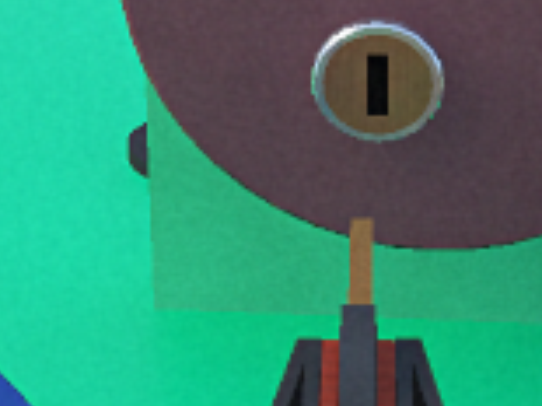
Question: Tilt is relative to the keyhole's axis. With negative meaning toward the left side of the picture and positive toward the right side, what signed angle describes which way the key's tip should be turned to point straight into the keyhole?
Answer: +2°
